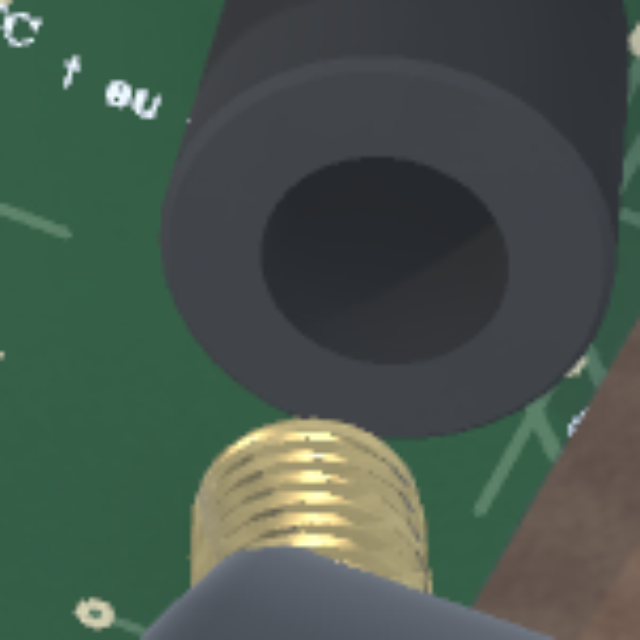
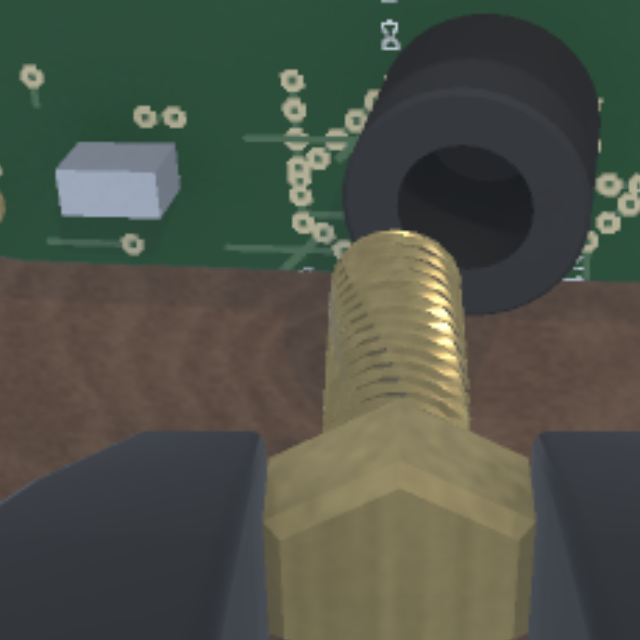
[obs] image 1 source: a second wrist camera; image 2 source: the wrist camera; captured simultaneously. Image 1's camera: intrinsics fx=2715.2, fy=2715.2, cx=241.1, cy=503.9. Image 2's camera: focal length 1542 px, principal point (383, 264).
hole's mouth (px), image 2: (465, 208)
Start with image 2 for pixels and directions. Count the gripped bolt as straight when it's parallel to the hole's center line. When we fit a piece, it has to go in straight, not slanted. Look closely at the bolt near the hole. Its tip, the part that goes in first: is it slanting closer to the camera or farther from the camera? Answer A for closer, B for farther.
A
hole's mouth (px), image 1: (384, 263)
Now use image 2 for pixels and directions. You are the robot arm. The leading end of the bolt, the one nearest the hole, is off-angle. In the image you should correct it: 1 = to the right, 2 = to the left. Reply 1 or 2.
1
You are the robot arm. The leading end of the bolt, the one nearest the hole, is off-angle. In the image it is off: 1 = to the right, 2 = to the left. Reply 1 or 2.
2
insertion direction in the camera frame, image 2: [0.16, -0.46, 0.87]
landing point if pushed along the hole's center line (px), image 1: (346, 319)
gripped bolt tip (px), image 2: (395, 282)
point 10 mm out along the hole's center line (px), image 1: (353, 429)
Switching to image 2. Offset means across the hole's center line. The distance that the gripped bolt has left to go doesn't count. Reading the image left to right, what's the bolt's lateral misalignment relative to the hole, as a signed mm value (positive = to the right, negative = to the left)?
-2.9 mm
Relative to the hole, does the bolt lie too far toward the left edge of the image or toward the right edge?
It lies too far toward the left edge.
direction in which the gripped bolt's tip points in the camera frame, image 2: [0.00, -0.54, 0.84]
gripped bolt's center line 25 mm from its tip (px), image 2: (398, 576)
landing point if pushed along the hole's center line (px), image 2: (421, 202)
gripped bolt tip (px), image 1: (307, 511)
